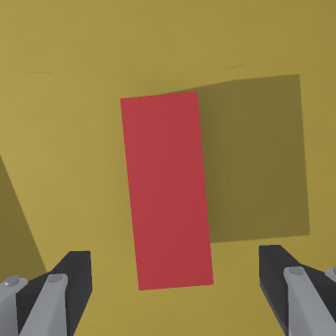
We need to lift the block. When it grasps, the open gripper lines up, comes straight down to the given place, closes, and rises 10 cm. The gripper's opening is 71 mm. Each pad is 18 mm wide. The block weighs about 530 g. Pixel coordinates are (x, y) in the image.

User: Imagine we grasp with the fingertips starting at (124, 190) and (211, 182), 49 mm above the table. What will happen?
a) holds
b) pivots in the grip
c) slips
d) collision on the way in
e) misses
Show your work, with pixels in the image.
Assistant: Way in: clear.
The fingers overlap it by 20 mm from their tips.
Width at the pads: 57 mm
Once gripped, the pads press on it head-on.
Weight: about 530 g
Center of mass: (167, 181), 2 mm horizontally from the middle of where it's gripped
The pads can hold that.
Answer: a
